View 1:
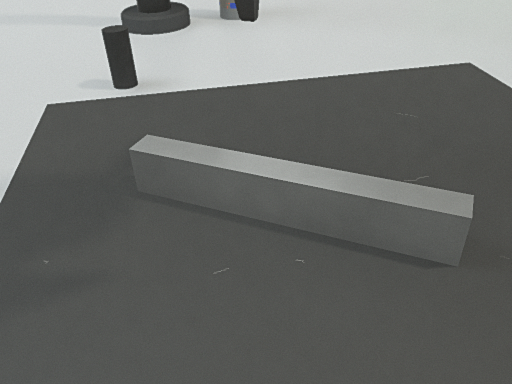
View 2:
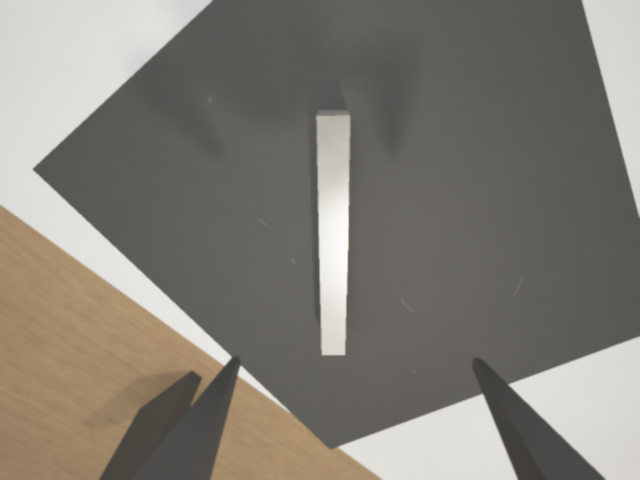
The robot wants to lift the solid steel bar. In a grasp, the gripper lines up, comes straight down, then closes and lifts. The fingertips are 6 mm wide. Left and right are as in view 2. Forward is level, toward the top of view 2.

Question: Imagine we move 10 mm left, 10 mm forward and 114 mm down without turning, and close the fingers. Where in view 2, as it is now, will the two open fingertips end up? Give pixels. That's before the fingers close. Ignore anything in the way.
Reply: (262, 236) and (404, 235)

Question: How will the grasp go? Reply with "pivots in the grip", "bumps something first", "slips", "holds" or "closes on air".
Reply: holds

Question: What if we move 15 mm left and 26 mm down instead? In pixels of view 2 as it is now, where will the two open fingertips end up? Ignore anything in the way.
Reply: (224, 322) and (425, 323)

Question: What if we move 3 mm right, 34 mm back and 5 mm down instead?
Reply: (255, 397) and (461, 400)

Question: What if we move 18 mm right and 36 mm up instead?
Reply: (263, 435) and (560, 440)

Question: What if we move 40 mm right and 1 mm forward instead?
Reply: (323, 360) and (560, 362)
